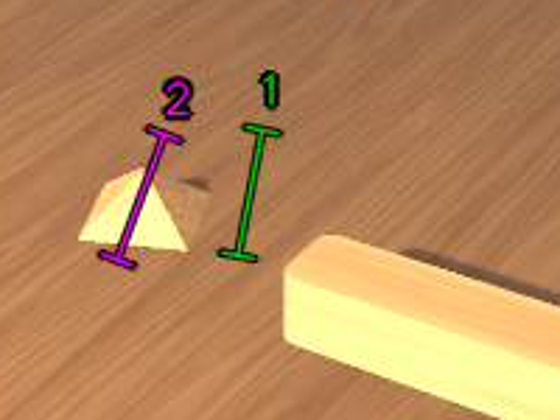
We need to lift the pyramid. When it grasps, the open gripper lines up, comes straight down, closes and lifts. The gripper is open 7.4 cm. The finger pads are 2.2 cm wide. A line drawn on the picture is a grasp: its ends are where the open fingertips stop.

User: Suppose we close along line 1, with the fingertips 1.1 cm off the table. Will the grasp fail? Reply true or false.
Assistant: true
